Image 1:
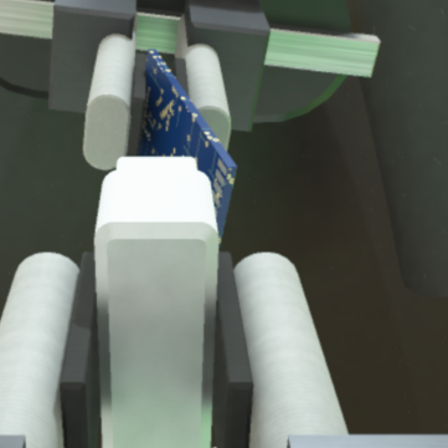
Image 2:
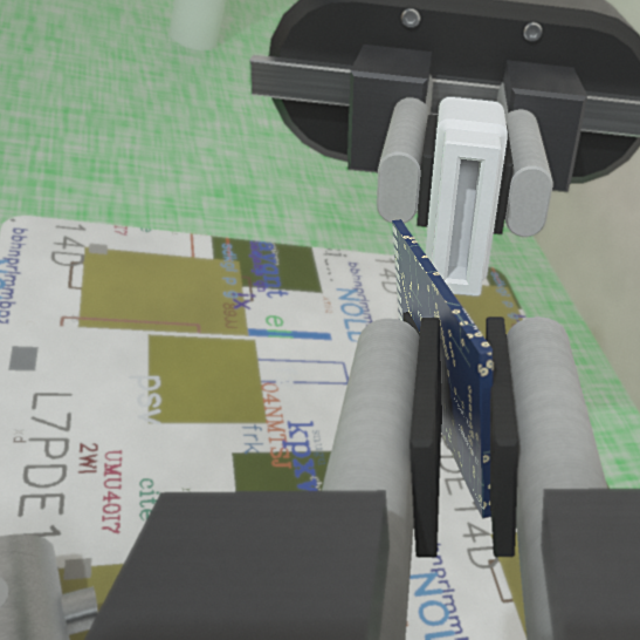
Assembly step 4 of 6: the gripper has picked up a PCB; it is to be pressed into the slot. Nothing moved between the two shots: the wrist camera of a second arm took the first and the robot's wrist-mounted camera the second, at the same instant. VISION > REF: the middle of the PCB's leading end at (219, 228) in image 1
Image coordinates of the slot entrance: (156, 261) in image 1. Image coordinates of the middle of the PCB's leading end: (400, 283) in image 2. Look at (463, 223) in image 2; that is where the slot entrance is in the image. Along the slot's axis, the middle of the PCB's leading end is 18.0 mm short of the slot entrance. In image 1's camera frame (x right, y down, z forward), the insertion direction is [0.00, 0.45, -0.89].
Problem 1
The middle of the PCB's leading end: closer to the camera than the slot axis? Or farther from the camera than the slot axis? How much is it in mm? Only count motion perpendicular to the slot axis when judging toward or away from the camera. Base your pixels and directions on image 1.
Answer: 4.8 mm farther

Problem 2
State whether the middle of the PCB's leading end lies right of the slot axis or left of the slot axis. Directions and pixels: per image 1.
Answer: Right

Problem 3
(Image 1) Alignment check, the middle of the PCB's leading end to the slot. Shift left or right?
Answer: Left

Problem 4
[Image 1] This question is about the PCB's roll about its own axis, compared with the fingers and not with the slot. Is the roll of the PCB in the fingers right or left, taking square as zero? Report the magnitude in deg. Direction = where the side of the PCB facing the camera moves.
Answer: 1 degree right

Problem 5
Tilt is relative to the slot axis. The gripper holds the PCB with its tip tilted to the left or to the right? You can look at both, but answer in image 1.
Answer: The tip is tilted to the right.

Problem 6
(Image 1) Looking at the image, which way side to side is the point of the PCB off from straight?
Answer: Right

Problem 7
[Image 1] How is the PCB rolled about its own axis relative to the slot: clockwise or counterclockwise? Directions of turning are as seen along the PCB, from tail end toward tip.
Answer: Counterclockwise

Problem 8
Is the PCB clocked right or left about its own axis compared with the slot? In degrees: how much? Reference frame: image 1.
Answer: 7 degrees right

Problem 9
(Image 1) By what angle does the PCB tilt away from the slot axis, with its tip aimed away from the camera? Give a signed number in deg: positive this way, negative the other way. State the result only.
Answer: 10
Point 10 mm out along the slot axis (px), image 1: (156, 229)
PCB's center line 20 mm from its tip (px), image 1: (183, 167)
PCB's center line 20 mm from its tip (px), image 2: (428, 333)
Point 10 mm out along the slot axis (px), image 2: (463, 248)
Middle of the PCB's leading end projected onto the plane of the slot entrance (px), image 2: (407, 236)
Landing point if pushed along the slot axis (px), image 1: (228, 284)

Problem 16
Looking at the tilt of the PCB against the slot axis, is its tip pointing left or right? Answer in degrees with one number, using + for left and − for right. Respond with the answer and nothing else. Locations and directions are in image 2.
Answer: 16

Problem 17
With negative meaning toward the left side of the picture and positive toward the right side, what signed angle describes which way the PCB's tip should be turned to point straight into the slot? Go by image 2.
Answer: +16°
